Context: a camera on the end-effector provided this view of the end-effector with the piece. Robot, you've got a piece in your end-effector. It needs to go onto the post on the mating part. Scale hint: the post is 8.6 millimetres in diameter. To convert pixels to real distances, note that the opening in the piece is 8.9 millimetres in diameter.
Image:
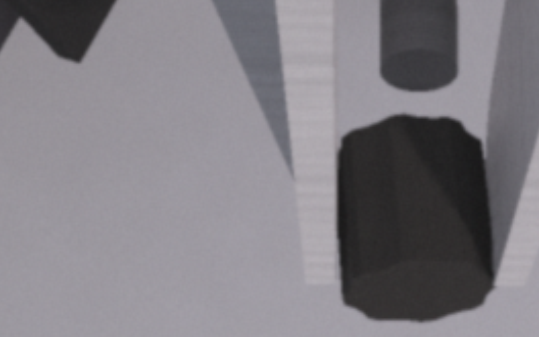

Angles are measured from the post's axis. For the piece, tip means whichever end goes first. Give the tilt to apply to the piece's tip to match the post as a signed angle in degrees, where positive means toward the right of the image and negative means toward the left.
+4°
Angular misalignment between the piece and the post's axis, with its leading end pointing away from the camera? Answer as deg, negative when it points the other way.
0
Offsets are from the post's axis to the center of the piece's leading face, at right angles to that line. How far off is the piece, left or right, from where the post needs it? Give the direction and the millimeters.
1 mm left
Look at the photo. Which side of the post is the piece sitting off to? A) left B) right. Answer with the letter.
A
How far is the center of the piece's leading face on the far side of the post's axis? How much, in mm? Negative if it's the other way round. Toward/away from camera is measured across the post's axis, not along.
1
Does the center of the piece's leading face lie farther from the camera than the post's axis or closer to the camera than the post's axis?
Farther
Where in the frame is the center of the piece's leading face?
(407, 151)
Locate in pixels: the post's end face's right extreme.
(458, 71)
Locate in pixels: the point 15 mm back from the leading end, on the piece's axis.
(418, 279)
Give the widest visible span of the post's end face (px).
79 px
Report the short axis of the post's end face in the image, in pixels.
42 px
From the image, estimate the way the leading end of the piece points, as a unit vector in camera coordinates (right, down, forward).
[-0.08, -0.95, 0.29]
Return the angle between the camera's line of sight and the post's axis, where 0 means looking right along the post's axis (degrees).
59°
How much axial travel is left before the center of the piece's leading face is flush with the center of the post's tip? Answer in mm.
9 mm
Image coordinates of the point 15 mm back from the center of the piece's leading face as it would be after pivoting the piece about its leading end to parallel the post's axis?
(407, 280)
